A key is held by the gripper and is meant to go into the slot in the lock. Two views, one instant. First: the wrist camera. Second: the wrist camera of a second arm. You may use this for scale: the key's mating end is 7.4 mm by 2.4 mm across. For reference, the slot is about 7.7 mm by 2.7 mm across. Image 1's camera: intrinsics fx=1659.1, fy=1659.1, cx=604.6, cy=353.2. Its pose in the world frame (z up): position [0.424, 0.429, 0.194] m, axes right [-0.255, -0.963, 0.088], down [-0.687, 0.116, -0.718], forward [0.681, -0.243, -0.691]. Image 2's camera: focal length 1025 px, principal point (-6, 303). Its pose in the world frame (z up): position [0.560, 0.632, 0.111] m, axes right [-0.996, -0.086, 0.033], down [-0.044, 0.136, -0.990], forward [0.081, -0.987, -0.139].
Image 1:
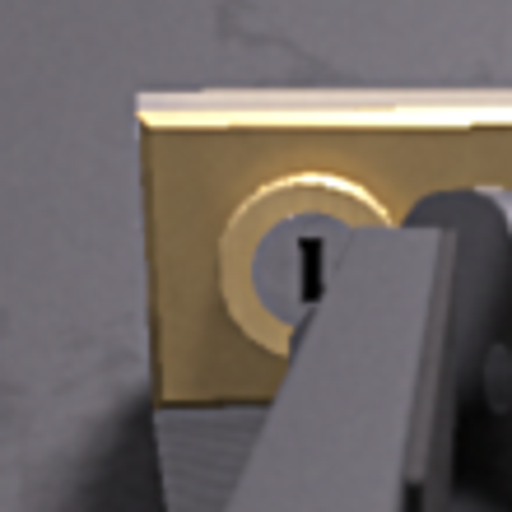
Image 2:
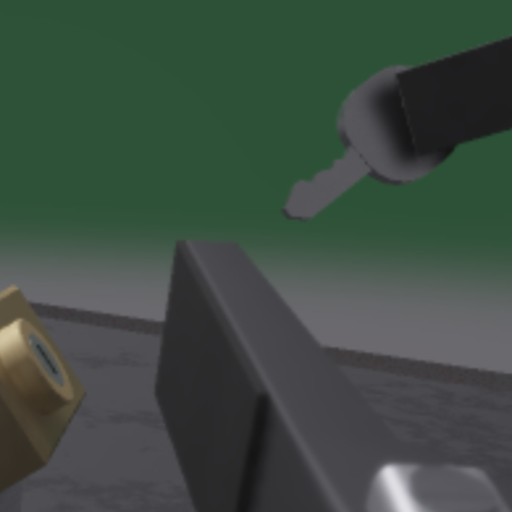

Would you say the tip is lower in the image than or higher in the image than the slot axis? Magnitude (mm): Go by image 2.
Lower, 0.6 mm

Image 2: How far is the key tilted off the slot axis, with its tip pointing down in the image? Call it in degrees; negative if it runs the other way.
+6

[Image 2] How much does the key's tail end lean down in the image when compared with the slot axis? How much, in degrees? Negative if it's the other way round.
-6

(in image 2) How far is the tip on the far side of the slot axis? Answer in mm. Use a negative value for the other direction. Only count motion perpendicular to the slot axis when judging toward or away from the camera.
0.0

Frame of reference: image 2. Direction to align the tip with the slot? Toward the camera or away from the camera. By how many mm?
0.0 mm

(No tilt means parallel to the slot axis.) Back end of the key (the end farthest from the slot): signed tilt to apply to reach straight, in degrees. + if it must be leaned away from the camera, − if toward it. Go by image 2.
-21°

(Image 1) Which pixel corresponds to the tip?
(303, 350)

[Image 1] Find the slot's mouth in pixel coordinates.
(312, 271)

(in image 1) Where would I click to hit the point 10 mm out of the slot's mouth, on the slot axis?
(310, 280)

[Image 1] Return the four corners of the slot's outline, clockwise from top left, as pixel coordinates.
(298, 237), (323, 237), (325, 305), (301, 305)

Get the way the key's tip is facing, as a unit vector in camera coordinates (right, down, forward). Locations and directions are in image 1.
[-0.51, -0.05, 0.86]

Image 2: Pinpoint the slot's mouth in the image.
(46, 359)

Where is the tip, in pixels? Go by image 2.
(286, 213)

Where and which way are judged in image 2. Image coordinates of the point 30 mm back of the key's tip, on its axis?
(395, 127)

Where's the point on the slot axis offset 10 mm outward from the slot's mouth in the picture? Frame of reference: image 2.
(85, 335)

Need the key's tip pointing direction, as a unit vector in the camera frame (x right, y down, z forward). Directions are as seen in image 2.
[-0.79, 0.60, -0.12]

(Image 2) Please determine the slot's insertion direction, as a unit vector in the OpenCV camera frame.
[-0.81, 0.53, 0.24]

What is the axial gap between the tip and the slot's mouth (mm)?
58.3 mm

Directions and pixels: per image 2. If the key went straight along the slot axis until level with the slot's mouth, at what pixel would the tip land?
(48, 361)

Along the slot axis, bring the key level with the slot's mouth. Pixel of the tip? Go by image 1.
(312, 276)

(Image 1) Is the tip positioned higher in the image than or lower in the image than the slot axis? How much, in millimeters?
Lower, 0.6 mm
